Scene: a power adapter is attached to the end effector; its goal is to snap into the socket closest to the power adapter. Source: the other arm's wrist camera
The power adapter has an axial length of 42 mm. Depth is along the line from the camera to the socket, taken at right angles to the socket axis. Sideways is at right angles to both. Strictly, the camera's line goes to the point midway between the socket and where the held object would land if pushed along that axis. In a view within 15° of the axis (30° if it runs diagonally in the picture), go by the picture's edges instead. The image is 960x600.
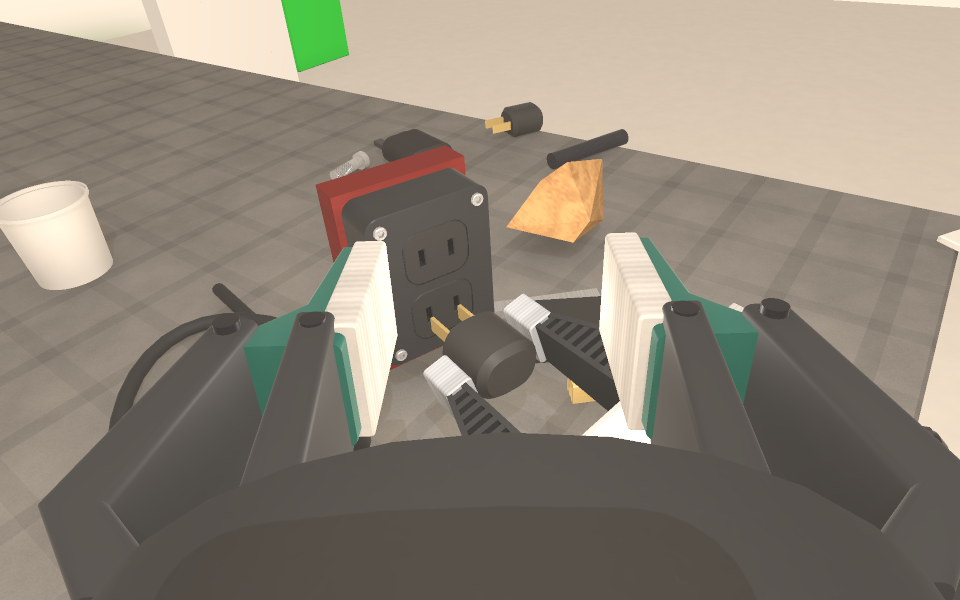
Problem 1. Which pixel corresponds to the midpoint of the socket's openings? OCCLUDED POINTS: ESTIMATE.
(443, 308)
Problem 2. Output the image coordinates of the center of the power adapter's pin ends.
(445, 316)
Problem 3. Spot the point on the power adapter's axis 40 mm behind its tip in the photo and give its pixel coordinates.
(507, 369)
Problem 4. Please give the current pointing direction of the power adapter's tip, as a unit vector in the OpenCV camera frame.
[-0.58, -0.45, 0.68]
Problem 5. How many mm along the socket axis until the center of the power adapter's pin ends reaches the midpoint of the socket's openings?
6 mm
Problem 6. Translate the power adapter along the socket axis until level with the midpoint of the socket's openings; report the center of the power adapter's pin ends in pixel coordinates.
(438, 309)
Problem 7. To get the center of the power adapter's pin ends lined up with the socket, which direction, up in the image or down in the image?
up
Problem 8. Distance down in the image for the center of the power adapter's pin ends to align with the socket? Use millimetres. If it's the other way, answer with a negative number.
-2
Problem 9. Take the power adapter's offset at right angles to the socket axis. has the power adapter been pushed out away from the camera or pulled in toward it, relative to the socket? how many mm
pulled in toward the camera, 2 mm
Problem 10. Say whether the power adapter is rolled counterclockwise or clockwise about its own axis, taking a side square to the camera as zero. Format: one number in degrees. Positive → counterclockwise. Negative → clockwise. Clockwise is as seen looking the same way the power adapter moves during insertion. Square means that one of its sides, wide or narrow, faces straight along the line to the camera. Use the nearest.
-32.9
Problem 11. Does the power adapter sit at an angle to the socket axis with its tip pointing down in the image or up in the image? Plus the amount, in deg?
down, 2.0°
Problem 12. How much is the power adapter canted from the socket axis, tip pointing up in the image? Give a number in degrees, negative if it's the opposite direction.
-2.0
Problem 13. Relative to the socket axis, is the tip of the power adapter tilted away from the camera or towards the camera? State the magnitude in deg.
towards, 1.2°
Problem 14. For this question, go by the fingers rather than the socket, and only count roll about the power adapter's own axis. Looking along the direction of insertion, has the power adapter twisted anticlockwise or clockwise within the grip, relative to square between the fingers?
clockwise
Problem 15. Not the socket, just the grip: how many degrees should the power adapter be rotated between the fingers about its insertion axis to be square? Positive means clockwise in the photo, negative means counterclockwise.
-15.8°
